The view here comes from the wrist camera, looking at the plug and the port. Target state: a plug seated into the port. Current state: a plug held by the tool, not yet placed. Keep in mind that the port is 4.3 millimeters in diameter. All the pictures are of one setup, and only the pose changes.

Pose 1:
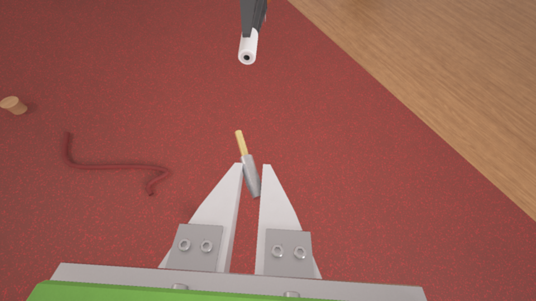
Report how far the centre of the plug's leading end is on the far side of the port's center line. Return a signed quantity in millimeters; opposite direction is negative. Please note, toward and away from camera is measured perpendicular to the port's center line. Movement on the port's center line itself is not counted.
+4
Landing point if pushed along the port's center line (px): [247, 62]
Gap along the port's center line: 56 mm

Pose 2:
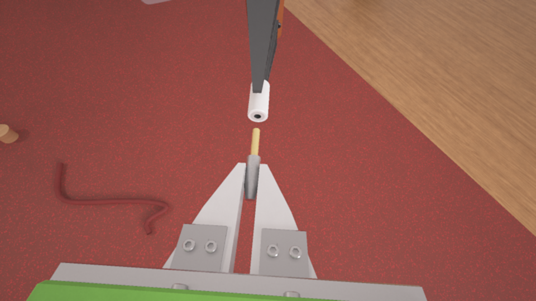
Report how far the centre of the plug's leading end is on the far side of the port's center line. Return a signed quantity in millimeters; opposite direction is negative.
0
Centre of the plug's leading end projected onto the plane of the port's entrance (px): [257, 116]
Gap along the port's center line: 9 mm

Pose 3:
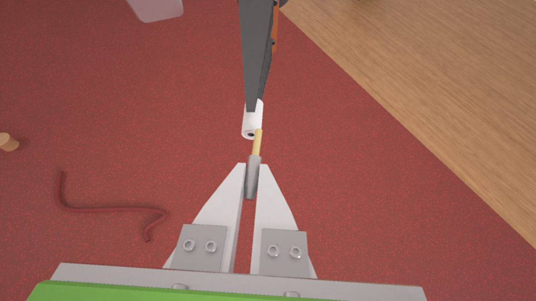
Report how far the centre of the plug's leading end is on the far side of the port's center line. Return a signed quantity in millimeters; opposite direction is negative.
-9
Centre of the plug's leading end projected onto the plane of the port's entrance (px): [259, 127]
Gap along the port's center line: 2 mm

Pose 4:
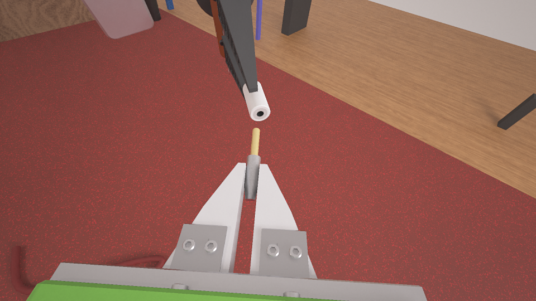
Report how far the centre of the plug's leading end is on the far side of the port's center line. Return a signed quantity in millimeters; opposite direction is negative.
+4
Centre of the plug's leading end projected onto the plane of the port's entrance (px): [254, 120]
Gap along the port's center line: 7 mm
